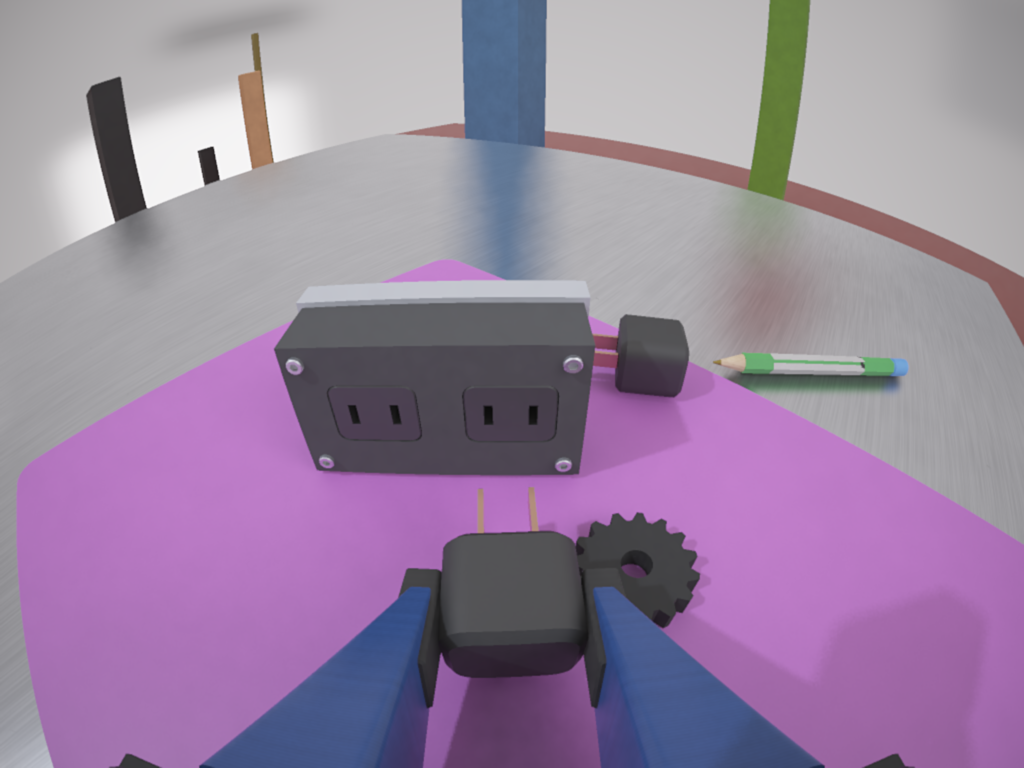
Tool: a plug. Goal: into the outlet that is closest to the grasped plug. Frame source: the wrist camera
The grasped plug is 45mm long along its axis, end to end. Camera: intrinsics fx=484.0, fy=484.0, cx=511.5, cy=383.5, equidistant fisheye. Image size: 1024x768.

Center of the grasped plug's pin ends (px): (505, 494)
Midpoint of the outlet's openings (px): (510, 415)
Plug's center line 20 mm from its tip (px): (509, 561)
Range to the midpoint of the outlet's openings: 13.7 cm
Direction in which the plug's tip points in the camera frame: [-0.04, -0.61, 0.79]
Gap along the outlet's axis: 24.1 mm
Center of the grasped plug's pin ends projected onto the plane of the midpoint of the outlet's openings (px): (506, 430)
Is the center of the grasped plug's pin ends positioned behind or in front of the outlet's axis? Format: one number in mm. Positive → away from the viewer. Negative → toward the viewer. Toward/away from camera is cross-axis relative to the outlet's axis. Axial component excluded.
5.9
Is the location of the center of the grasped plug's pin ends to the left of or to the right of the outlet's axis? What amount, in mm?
1.1 mm left
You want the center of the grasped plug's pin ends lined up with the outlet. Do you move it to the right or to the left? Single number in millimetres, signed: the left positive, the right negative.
-1.1
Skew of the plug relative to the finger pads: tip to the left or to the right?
Left
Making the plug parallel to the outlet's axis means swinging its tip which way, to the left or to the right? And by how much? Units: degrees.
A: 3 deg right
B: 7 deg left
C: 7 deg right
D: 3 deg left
A
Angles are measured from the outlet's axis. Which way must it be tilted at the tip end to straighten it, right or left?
right
